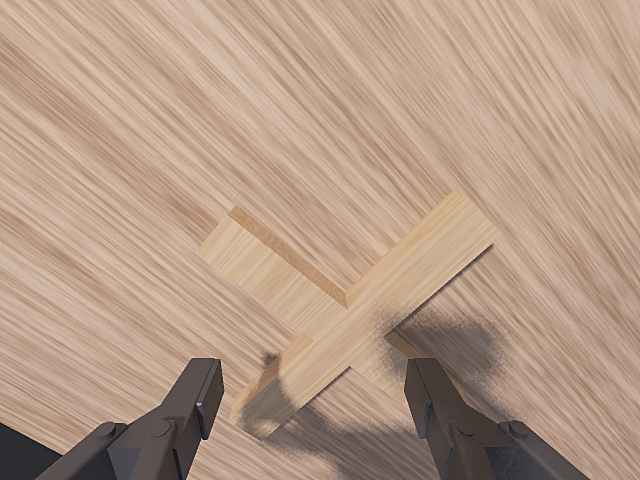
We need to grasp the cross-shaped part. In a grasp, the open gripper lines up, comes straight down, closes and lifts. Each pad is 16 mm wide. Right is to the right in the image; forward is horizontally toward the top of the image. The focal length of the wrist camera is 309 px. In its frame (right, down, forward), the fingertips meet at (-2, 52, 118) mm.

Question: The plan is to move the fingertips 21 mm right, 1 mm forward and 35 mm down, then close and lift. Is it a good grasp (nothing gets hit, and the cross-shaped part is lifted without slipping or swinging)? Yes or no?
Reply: No

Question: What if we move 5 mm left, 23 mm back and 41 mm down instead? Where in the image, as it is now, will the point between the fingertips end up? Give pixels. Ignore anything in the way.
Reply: (306, 350)

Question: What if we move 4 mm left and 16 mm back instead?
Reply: (303, 406)

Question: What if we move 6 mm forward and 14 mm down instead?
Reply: (314, 339)

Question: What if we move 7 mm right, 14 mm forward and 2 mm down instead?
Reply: (333, 342)

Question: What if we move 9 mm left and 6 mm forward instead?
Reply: (290, 362)

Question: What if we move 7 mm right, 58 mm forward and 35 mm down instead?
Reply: (329, 205)

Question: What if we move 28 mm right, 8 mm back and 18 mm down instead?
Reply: (376, 358)
